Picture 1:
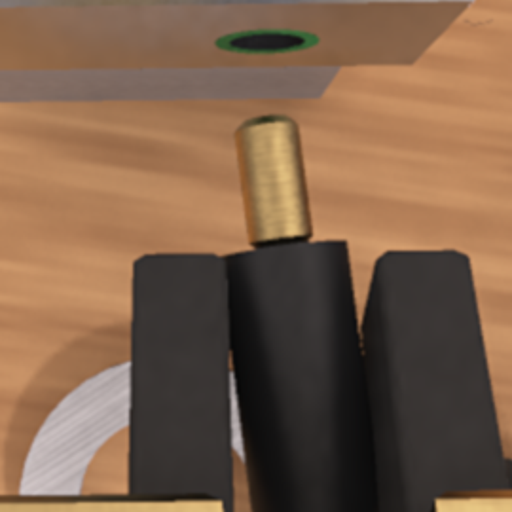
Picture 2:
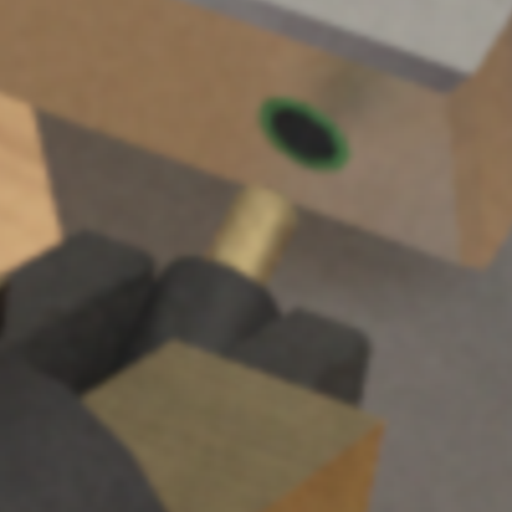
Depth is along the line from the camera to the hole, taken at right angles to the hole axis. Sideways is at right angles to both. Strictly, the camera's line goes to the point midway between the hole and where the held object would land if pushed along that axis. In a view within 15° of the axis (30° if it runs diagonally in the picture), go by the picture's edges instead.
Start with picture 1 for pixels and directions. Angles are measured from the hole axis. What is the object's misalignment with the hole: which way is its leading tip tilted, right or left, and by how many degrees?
Left, 7 degrees

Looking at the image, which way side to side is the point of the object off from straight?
Left

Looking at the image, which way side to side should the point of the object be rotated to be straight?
Right

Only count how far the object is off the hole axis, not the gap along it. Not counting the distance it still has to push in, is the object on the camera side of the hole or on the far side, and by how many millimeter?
On the far side, 2 mm.

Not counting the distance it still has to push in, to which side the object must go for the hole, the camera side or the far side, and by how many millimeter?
To the camera side, 2 mm.

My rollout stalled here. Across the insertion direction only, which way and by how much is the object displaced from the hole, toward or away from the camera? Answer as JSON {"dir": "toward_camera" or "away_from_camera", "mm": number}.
{"dir": "away_from_camera", "mm": 2}
